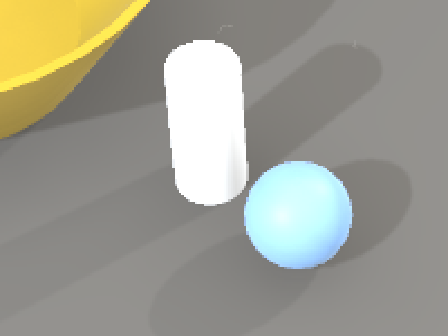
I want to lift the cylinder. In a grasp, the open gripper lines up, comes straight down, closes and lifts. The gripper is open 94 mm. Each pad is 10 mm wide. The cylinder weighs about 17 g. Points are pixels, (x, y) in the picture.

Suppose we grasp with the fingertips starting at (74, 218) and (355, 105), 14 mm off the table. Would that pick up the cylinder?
Yes.
